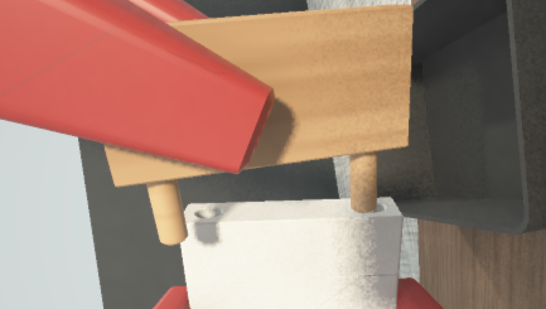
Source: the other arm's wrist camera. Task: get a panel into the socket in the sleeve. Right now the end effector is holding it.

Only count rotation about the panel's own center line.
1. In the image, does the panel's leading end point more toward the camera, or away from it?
away
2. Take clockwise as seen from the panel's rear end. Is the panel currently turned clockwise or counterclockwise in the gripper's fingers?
counterclockwise
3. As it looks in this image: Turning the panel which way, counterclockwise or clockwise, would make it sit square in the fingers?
clockwise
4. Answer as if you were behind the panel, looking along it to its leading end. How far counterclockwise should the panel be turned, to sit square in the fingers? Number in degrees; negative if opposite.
-17.3
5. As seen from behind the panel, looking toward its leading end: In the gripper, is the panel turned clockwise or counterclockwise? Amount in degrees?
17.3° counterclockwise
